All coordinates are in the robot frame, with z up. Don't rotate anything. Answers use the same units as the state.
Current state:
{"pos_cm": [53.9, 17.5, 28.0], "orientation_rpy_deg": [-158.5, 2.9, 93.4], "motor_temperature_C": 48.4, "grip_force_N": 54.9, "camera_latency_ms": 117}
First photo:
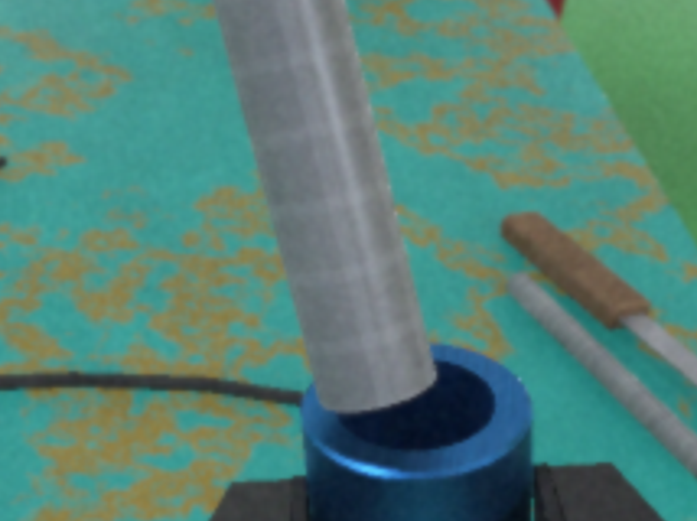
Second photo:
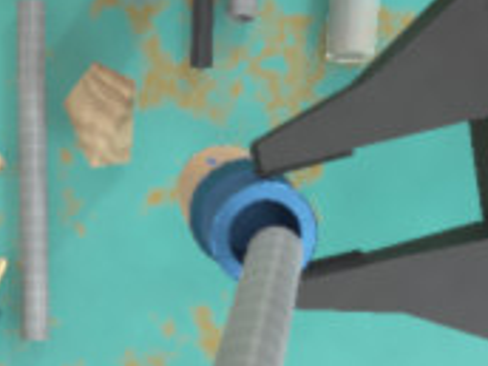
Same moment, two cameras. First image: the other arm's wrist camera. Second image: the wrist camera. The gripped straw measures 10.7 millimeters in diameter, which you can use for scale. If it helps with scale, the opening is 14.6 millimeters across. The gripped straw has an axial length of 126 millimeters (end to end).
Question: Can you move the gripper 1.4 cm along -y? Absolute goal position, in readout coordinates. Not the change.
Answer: [53.9, 16.1, 28.0]
